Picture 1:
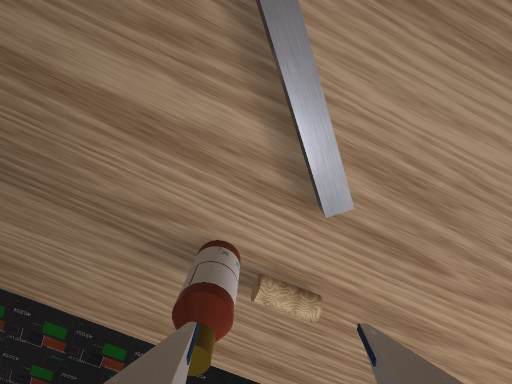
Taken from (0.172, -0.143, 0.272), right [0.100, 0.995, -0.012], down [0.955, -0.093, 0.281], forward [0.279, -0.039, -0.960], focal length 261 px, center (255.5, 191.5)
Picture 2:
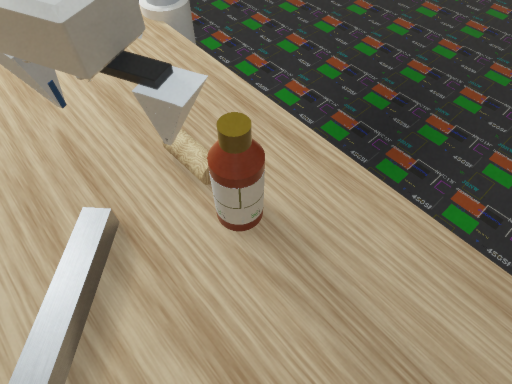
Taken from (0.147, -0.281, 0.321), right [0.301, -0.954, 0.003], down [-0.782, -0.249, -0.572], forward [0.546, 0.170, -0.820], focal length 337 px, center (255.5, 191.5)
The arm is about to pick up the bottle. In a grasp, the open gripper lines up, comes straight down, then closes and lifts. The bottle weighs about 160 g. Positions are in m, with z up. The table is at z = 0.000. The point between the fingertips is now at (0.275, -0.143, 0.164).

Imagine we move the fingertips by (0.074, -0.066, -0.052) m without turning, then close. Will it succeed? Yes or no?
No

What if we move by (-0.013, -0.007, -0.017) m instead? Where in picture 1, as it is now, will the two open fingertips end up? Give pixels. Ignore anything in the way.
(188, 282) and (332, 284)

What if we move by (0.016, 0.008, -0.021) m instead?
(224, 318) and (358, 319)
